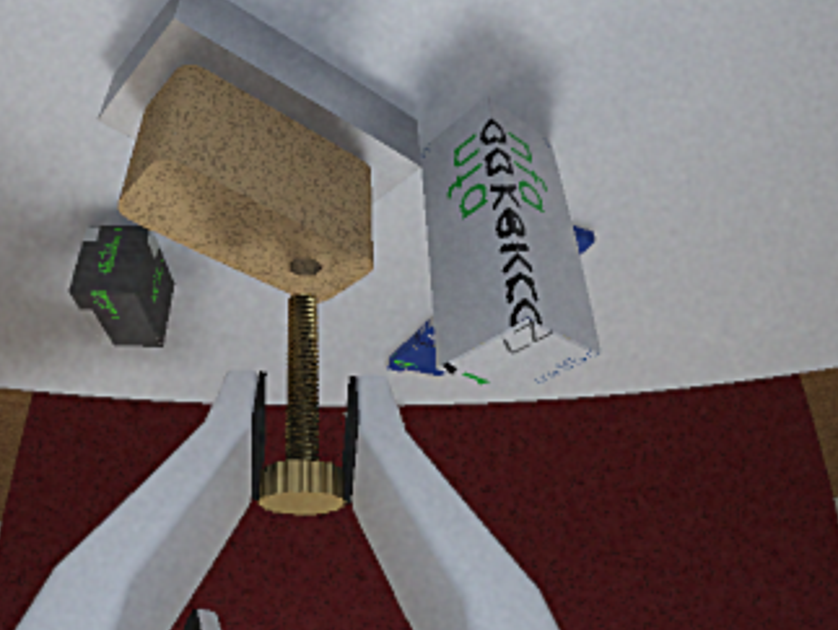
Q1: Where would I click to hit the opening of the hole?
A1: (304, 267)
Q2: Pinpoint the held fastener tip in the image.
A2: (303, 299)
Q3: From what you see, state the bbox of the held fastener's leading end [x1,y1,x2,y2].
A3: [288, 291, 317, 307]
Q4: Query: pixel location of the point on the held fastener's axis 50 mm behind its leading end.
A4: (302, 485)
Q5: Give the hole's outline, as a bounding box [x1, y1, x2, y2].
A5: [288, 257, 321, 276]
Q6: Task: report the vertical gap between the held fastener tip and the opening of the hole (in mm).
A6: 8.5 mm
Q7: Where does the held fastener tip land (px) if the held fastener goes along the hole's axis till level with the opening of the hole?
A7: (304, 272)
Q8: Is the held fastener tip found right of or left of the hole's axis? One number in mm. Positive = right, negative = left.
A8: 0.0
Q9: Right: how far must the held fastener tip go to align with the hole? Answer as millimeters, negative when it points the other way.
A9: 0.0
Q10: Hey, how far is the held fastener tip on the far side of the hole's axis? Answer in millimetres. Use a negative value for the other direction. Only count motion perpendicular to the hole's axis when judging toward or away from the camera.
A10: 2.6
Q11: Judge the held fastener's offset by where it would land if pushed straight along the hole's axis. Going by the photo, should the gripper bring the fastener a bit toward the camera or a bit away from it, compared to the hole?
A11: A bit toward the camera, 2.6 mm.
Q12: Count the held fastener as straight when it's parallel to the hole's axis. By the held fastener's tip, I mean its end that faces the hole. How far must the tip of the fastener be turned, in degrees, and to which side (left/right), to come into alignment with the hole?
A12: 2 degrees, right
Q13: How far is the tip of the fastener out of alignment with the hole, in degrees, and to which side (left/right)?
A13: 2 degrees, left
